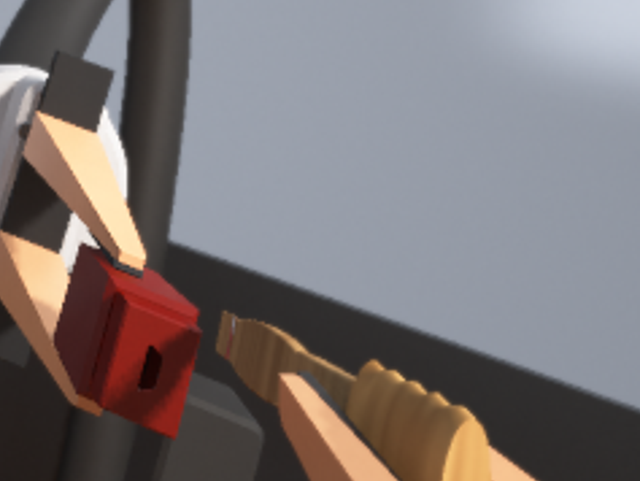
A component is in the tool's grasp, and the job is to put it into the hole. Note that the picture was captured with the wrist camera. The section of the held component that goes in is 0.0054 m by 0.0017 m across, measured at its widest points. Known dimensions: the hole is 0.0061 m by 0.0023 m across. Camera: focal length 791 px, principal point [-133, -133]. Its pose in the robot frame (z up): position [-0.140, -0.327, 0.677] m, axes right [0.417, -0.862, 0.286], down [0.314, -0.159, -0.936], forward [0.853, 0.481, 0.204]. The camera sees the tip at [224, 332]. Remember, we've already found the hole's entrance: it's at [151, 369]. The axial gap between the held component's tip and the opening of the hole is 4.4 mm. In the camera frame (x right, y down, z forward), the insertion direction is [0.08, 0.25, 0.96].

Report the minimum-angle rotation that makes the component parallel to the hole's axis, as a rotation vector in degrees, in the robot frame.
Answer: [1, -3, -3]
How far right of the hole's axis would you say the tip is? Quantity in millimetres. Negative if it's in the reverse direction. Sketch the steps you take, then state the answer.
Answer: Tip at [224, 332], hole at [151, 369]
Gap along the axis ≈ 4.4 mm
Pushed straight in, it lands at [214, 322]
Its miss has a component of 67.3 px right
Scale that way ≈ 7.04 px/mm
Offset = 67.3 / 7.04 = 9.6 mm
Final answer: +9.6
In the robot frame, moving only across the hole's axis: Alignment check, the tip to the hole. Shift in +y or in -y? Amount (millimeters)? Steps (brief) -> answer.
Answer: Move right ≈ -9.6 mm, along [0.34, -0.89, 0.29]
Move down in the image ≈ 6.3 mm, along [0.09, -0.28, -0.96]
y: -9.6 × -0.89 + 6.3 × -0.28 = 6.8 mm
Final answer: +y, 6.8 mm
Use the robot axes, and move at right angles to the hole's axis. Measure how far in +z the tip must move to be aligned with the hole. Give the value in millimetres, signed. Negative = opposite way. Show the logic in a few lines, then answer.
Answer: Move right ≈ -9.6 mm, along [0.34, -0.89, 0.29]
Move down in the image ≈ 6.3 mm, along [0.09, -0.28, -0.96]
z: -9.6 × 0.29 + 6.3 × -0.96 = -8.8 mm
Final answer: -8.8
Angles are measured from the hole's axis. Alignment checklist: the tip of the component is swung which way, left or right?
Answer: left
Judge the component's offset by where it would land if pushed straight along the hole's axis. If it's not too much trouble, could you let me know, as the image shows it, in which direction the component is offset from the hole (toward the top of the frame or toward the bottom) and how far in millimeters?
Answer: Toward the top of the frame, 6.3 mm
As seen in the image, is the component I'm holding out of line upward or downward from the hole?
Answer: upward
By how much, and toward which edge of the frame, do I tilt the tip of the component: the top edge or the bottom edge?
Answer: 2° toward the top edge
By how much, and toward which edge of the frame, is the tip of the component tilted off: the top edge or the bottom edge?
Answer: 2° toward the bottom edge
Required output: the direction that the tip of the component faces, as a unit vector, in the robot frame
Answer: [0.91, 0.40, -0.06]
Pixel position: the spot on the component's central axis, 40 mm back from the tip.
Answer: [404, 453]
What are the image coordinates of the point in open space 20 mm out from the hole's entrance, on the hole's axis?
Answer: [195, 429]
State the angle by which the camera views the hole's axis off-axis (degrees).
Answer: 21°
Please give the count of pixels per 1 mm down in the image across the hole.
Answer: 7.8
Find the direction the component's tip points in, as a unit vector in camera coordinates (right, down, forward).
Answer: [0.02, 0.28, 0.96]
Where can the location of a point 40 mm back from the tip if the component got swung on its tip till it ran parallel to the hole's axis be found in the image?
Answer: [379, 468]
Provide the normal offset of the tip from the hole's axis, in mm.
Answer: 11.5 mm
